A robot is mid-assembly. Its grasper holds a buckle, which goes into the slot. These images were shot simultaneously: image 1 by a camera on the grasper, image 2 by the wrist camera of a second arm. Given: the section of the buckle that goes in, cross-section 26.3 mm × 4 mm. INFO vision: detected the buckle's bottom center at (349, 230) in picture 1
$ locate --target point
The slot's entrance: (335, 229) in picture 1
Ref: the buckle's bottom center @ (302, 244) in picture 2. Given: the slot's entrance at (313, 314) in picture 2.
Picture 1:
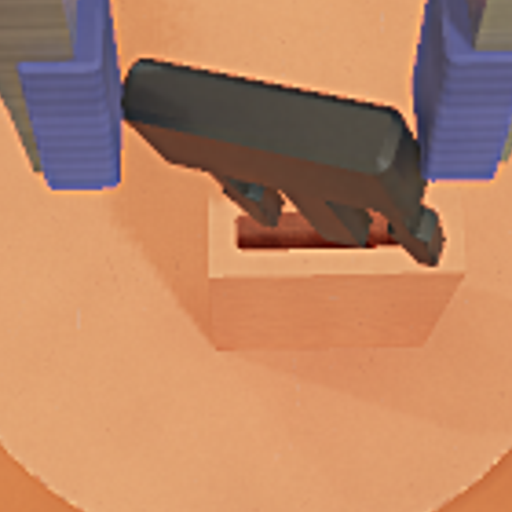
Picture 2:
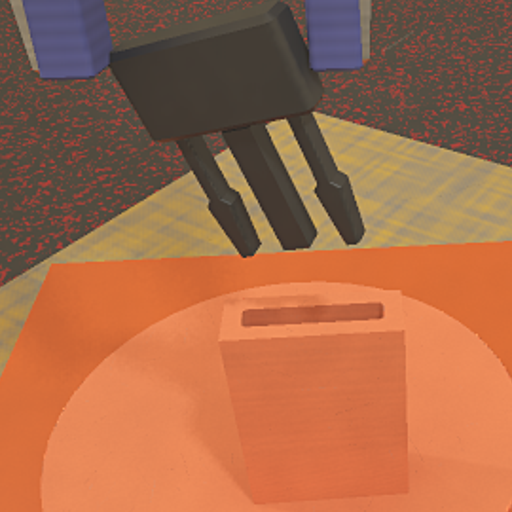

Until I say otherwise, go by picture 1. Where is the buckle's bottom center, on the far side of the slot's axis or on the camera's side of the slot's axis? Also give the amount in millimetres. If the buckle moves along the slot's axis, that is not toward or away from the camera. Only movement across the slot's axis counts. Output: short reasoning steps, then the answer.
Picture 1: bottom at (349, 230), slot at (335, 229)
Picture 2: bottom at (302, 244), slot at (313, 314)
Let g be the gap along the axis, d the offset away from picture 1's camera, and s the offset to the right in picture 1
s ≈ 1.8 mm
In picture 1 it looks 0.3 mm out along the axis: 0.29 g + 0.96 d - 0.01 s = 0.3
In picture 2 it looks 12.3 mm out along the axis: 0.78 g + 0.59 d - 0.22 s = 12.3
Solving: g = 20.8 mm, d = -5.9 mm
Answer: 5.9 mm to the camera's side
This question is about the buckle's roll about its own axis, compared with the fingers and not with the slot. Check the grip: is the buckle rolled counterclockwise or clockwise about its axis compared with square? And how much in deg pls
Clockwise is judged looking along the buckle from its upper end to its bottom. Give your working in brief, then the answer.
Across its bottom, its midline runs from (344, 245) to (354, 215)
Square in the fingers, that would run from (350, 246) to (348, 214)
So it's rolled about 21° clockwise
Answer: 21° clockwise
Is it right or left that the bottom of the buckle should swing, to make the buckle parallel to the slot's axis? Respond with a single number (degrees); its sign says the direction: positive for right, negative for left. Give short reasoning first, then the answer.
Bottom at (349, 230)
30 mm back along its center line: (277, 142)
If it were straight, that would be at (370, 147)
The difference has a component of 91.6 px left
At about 9.71 px/mm, that's 91.6 / 9.71 = 9.4 mm
Its upper end leans asin(9.4 / 30) = 18° that way, so its bottom points right
Answer: -18
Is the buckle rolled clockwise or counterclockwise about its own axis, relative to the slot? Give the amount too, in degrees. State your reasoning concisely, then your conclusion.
Across its bottom, its midline runs from (344, 245) to (354, 215)
Matched to the slot, that would run from (350, 246) to (348, 214)
So it's rolled about 21° clockwise
Answer: 21° clockwise
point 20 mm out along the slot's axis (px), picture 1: (345, 184)
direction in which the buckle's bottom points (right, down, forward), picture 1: [0.34, 0.36, 0.87]
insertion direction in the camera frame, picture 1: [0.03, 0.34, 0.94]
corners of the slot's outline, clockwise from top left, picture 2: (242, 309), (383, 302), (384, 319), (239, 327)
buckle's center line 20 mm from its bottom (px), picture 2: (250, 143)
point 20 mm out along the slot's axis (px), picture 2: (302, 227)
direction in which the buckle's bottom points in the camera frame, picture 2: [0.31, 0.74, 0.60]
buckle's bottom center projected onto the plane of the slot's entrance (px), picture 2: (313, 335)
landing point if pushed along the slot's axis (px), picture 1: (338, 273)
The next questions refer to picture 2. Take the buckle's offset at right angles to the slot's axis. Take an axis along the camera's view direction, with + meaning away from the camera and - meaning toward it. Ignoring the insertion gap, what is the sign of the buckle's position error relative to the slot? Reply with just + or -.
-
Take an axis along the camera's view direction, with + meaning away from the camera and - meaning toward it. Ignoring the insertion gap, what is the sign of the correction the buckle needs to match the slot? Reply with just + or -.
+
